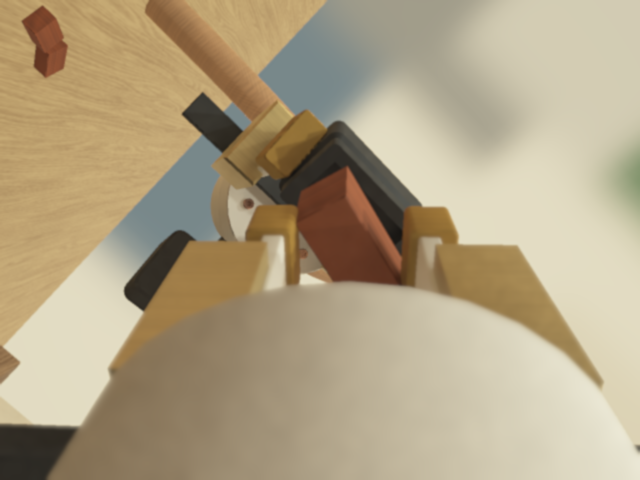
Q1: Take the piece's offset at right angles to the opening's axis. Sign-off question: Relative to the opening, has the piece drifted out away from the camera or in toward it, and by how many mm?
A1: In toward the camera, 8 mm
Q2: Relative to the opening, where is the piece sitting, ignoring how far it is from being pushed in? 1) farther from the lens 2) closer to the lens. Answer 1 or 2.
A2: 2
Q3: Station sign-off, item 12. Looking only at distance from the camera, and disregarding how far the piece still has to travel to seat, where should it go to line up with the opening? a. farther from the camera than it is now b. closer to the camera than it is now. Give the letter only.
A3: a
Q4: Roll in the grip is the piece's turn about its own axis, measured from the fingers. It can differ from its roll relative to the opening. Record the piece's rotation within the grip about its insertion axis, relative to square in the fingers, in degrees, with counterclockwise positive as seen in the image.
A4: +30°
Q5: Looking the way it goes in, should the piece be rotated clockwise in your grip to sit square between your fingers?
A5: Yes
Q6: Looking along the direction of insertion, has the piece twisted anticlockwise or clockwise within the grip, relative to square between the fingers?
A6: anticlockwise
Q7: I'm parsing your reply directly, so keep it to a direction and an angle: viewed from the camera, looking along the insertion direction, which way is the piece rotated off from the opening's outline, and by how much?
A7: clockwise 14°
